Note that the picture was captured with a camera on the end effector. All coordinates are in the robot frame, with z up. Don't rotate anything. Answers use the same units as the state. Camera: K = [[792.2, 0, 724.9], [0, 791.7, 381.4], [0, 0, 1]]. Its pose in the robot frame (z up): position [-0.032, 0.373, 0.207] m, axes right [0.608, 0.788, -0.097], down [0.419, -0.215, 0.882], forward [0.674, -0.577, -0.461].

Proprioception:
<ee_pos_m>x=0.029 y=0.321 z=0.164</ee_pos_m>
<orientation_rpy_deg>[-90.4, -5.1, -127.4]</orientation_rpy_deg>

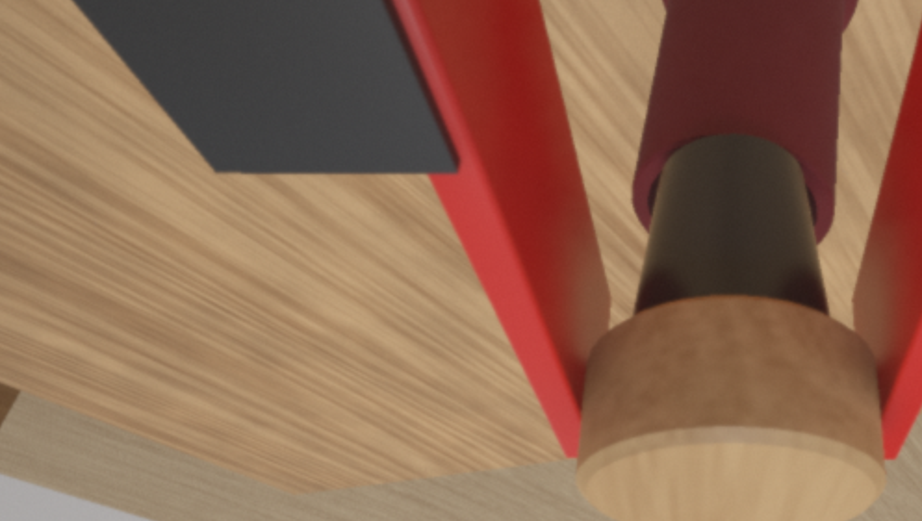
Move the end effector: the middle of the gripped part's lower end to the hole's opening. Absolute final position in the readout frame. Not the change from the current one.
x=0.035 y=0.316 z=0.162
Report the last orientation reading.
[-90.4, -5.1, -127.4]
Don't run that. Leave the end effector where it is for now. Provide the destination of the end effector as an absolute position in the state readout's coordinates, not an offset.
x=0.029 y=0.321 z=0.164
